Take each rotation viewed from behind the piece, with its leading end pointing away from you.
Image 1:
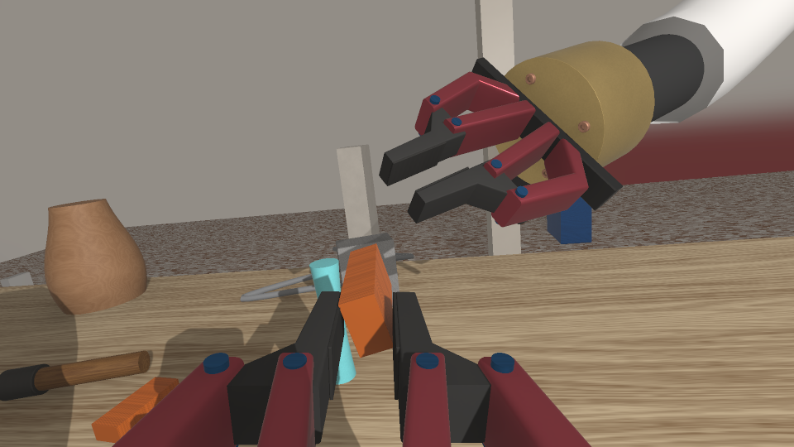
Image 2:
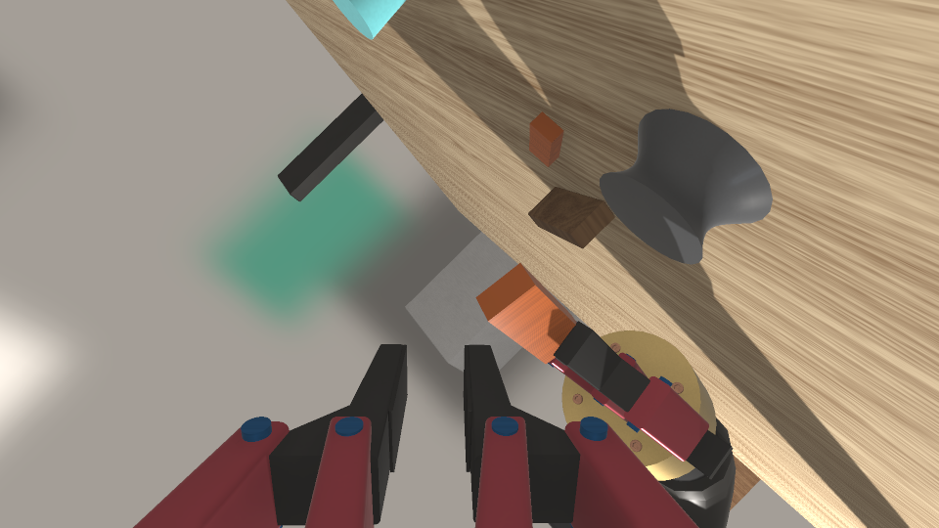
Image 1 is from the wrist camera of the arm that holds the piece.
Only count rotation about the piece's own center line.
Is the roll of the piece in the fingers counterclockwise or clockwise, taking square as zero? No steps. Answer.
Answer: Counterclockwise
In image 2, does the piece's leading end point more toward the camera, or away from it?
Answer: Toward
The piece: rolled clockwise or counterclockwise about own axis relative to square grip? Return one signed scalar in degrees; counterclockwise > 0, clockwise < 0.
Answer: +19
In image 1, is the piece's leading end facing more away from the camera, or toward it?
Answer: Away
